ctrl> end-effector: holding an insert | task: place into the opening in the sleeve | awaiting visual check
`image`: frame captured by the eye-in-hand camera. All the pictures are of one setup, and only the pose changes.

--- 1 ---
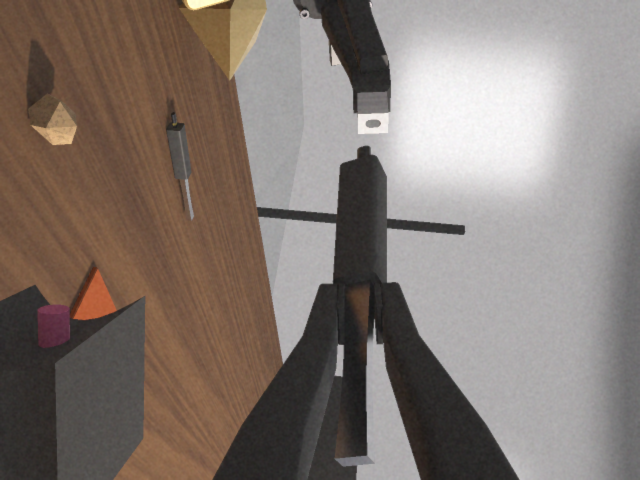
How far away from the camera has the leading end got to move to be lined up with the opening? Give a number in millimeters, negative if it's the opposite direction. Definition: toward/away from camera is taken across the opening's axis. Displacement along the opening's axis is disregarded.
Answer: 2.8
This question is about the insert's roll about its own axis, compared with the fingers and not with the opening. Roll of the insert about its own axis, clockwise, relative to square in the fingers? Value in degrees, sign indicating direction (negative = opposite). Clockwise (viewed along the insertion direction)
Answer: -21
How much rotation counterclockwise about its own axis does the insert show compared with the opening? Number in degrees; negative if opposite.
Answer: 21
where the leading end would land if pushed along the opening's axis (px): (362, 117)

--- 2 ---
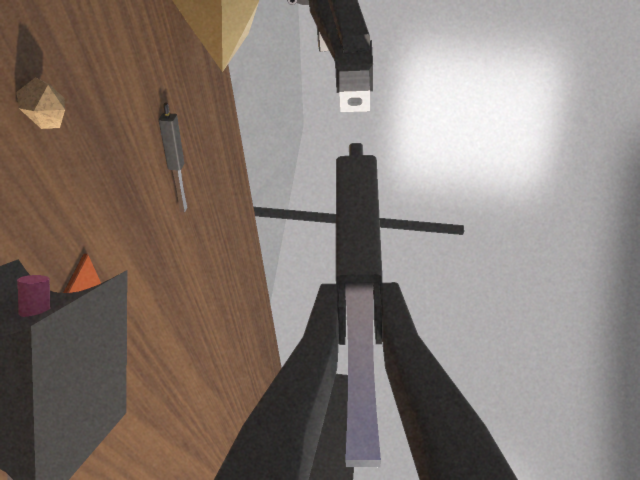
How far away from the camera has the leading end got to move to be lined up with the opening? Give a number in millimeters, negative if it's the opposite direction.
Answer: 0.0
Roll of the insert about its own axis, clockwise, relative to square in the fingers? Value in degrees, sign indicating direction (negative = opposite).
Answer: 0
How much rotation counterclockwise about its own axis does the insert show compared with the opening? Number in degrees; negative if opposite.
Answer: 0
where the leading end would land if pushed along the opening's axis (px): (354, 101)

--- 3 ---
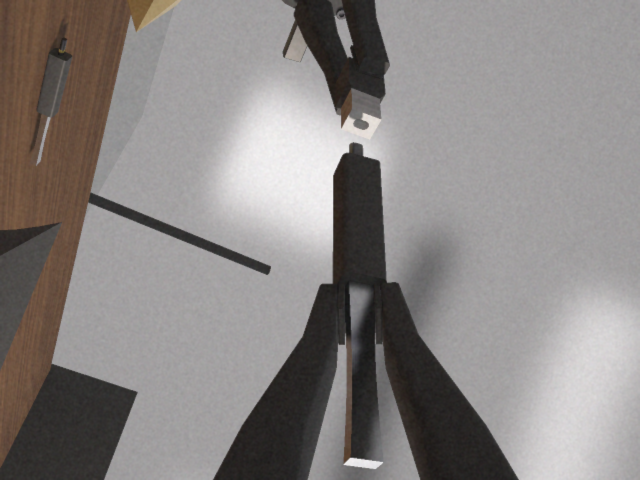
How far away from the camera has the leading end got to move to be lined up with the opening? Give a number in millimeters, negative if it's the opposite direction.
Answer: -3.4
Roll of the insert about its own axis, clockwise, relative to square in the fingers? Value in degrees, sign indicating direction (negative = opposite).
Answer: 21
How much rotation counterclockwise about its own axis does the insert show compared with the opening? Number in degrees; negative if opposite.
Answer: 5
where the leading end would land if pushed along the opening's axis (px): (355, 133)

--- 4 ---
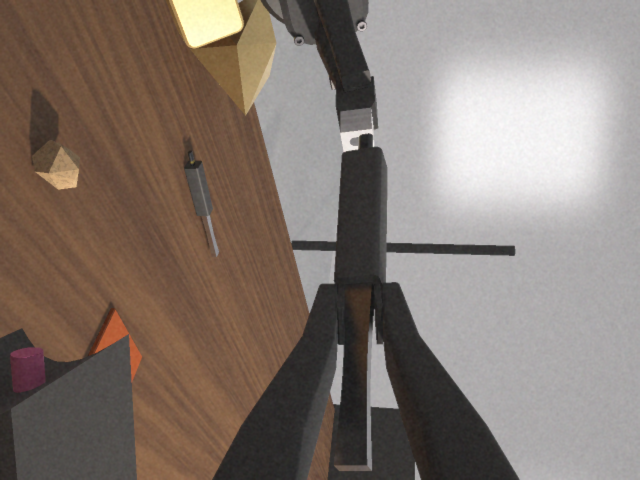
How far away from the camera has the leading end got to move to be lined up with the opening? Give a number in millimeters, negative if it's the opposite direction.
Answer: 6.0
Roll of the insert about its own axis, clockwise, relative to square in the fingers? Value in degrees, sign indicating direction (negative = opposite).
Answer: -13
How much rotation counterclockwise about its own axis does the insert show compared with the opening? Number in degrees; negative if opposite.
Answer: 7
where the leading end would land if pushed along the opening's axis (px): (365, 125)

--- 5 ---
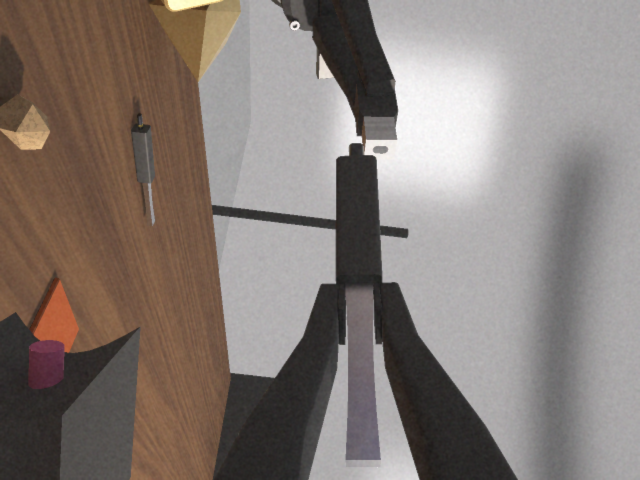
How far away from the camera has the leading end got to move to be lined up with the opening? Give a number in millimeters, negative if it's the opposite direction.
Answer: 7.1
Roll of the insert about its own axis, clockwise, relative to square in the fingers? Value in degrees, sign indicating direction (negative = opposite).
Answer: 0
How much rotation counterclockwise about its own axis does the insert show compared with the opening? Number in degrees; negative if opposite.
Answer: 6
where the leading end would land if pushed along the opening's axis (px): (355, 135)

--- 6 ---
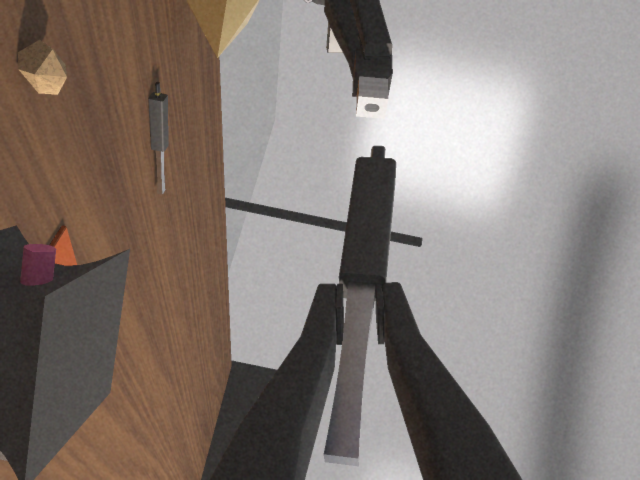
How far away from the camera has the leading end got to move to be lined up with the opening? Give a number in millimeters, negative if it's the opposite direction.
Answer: 2.3
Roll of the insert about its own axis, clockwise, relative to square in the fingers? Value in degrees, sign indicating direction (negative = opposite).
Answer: 0
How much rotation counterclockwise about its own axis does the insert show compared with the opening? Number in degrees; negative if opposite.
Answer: 7
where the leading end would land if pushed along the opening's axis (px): (378, 102)

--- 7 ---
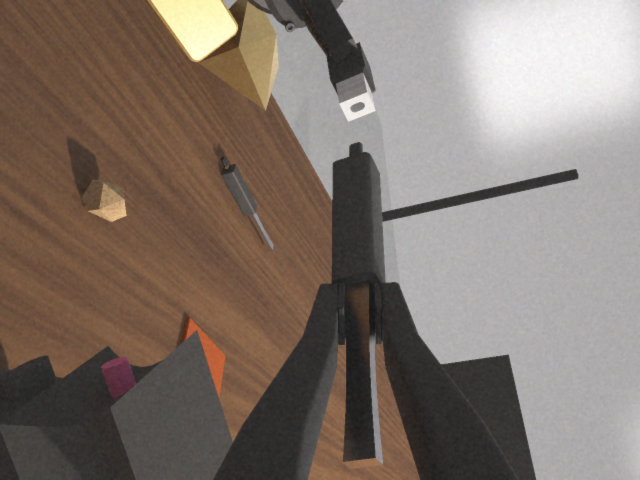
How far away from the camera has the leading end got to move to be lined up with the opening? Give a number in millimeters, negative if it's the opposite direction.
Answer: 2.1
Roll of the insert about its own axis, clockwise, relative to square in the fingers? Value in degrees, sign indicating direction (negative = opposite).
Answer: -20
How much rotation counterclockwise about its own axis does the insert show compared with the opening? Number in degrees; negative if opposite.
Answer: 0
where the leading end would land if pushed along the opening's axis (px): (348, 104)
